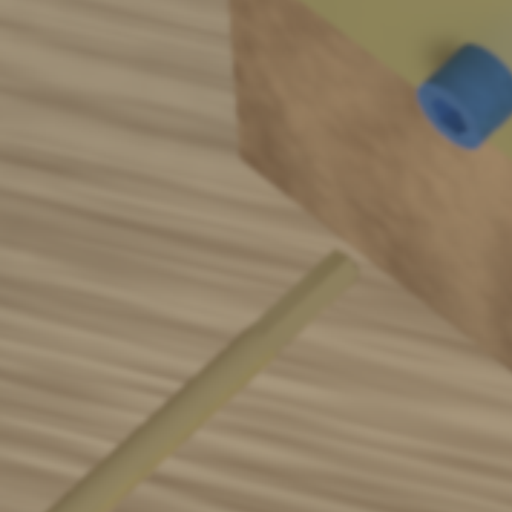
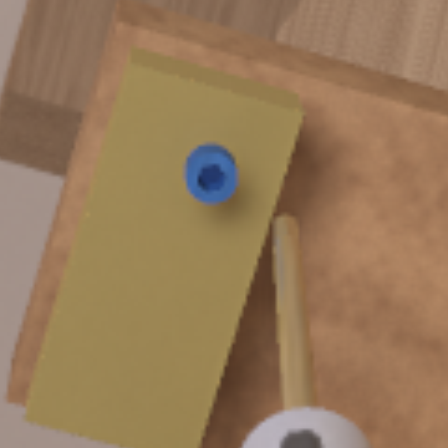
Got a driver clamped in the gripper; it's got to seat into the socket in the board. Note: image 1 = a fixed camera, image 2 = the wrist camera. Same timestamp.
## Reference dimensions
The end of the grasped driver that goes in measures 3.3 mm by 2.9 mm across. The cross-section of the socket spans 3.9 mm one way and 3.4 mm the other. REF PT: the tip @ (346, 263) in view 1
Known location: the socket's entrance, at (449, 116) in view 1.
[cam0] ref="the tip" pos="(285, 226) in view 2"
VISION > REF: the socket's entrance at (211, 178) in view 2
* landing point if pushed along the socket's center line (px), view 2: (279, 202)
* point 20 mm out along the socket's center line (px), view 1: (273, 284)
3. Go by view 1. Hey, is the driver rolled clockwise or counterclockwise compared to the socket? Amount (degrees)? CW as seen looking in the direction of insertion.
Can't tell exactly from this view: somewhere between 9° counterclockwise and 42° counterclockwise. I'd look again from closer, or from another side.
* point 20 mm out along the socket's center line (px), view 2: (217, 221)
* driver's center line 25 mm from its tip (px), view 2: (290, 285)
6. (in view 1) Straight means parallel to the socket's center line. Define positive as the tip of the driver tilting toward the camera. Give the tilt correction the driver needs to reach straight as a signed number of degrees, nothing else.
2
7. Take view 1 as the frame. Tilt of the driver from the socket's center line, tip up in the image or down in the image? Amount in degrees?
1° down
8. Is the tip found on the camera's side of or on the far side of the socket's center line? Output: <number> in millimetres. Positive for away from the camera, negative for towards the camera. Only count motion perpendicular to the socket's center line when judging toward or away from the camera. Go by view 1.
8.7
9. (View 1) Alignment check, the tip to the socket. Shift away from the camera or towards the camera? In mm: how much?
8.7 mm towards
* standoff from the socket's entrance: 11.2 mm
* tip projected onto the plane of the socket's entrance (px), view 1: (440, 173)
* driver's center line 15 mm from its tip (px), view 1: (216, 384)
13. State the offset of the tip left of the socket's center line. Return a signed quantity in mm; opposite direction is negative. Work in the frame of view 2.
-7.8
